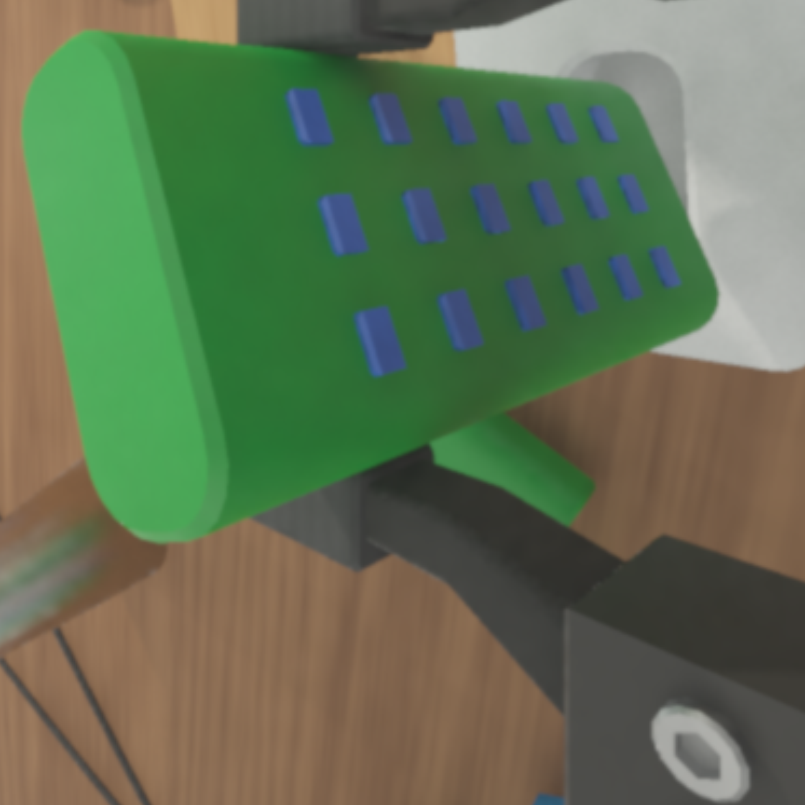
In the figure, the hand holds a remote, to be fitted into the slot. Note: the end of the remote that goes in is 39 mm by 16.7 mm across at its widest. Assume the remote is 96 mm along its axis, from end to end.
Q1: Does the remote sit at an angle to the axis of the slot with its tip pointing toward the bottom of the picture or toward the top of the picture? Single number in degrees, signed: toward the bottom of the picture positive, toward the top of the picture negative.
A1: 8

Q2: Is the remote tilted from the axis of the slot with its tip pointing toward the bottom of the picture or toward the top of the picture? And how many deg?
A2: Down, 8°

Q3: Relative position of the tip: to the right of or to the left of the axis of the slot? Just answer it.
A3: Right

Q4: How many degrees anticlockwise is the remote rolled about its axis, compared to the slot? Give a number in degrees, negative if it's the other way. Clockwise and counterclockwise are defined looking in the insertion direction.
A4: 22

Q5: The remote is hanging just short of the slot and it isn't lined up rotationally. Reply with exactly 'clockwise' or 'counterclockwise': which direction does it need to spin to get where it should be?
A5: clockwise

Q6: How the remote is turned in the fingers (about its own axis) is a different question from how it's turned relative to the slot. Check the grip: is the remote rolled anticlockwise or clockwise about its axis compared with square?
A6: Anticlockwise

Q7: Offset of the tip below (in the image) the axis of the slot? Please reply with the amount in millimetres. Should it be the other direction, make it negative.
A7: 2

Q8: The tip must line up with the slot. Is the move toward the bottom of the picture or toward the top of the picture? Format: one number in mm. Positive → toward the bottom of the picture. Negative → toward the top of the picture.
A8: -2

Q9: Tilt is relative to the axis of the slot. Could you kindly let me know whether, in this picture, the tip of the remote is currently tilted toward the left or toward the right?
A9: The tip is tilted toward the right.

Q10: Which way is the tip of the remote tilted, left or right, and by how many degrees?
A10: Right, 7 degrees

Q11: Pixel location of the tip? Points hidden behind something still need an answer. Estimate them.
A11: (620, 207)

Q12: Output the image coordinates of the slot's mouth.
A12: (622, 172)

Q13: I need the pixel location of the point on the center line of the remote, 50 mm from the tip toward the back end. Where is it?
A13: (435, 231)

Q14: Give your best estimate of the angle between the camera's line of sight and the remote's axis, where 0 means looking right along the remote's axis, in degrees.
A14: 21°

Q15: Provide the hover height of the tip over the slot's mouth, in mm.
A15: 15 mm

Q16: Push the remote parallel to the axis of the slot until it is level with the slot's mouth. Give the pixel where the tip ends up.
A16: (647, 186)
